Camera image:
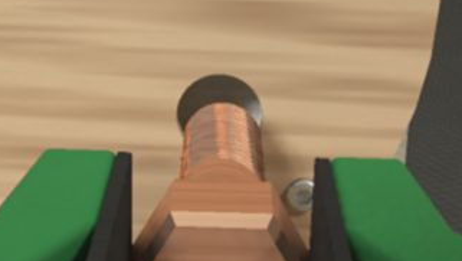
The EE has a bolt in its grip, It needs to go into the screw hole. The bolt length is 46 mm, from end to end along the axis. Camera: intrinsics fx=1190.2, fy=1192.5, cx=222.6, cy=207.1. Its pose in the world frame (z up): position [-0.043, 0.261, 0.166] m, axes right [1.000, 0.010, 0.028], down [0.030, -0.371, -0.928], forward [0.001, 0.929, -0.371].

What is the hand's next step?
It's lined up and straight, so push it straight in.
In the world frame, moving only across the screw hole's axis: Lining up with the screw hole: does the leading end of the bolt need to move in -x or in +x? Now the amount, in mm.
0.5 mm -x
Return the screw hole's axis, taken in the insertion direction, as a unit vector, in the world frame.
[0.00, 1.00, 0.00]
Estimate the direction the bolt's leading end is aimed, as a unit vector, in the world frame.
[0.00, 1.00, -0.01]
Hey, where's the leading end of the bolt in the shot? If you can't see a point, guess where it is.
(222, 139)
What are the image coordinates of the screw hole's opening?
(219, 116)
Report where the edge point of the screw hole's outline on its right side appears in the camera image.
(262, 117)
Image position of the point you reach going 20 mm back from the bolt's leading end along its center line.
(221, 196)
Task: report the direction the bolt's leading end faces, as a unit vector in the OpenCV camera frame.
[0.00, -0.36, 0.93]
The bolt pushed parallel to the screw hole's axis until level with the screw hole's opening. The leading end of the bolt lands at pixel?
(222, 115)
